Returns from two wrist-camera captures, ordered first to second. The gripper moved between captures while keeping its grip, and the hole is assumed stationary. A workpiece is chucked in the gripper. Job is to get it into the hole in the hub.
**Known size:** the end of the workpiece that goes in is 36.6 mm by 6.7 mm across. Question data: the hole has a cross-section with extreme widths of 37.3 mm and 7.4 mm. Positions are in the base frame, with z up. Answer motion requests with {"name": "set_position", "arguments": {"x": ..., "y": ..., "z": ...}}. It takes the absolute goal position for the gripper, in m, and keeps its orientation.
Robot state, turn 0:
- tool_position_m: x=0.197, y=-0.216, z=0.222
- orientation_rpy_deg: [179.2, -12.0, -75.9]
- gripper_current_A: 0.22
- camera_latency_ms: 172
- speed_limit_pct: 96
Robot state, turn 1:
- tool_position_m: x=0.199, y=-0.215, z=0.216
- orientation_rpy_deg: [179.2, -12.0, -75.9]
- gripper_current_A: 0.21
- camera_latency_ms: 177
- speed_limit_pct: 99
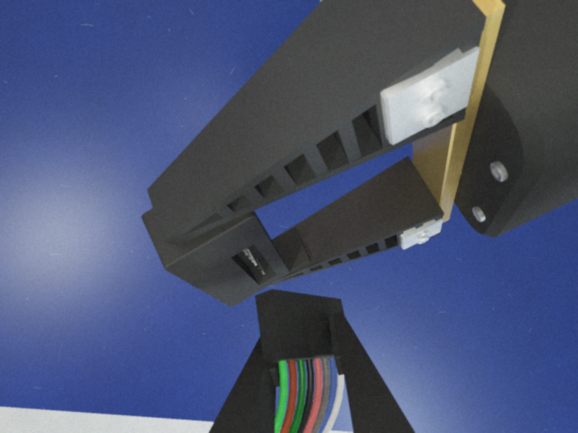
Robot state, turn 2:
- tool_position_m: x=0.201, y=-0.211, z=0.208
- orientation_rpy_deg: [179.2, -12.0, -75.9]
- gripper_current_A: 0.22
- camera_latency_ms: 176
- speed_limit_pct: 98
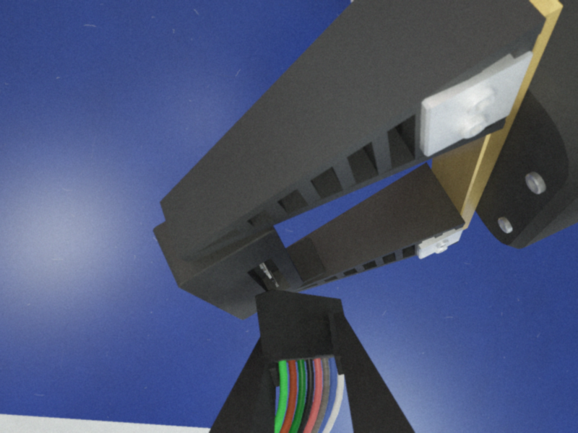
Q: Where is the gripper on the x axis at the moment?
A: 0.201

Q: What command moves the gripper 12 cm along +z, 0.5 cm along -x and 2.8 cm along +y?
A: {"name": "set_position", "arguments": {"x": 0.196, "y": -0.183, "z": 0.328}}

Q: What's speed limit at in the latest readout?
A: 98%
